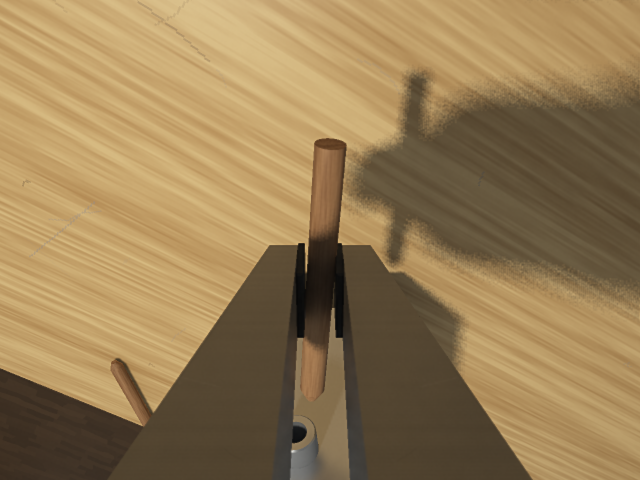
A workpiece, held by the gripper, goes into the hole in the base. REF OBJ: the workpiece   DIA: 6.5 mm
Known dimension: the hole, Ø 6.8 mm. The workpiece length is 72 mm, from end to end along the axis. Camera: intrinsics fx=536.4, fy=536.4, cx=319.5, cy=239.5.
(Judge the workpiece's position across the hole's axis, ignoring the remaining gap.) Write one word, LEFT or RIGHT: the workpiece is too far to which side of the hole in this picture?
RIGHT

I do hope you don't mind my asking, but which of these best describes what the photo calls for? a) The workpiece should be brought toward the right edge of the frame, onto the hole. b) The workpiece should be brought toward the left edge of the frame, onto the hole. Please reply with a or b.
b

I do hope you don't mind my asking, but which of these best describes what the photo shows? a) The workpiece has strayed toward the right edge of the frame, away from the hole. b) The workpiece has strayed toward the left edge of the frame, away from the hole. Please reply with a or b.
a

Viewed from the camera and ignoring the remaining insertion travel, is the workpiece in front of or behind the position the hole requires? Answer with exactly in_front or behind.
behind

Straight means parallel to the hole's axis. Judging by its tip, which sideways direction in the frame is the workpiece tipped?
Left

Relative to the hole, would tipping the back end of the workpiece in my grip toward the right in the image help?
No

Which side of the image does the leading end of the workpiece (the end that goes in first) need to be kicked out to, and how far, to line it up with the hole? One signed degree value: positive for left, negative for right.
-9°

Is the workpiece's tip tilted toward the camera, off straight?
Yes.

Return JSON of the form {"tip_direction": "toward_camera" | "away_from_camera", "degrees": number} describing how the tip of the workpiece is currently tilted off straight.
{"tip_direction": "toward_camera", "degrees": 3}

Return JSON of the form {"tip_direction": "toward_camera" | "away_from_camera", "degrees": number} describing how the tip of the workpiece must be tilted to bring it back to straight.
{"tip_direction": "away_from_camera", "degrees": 3}
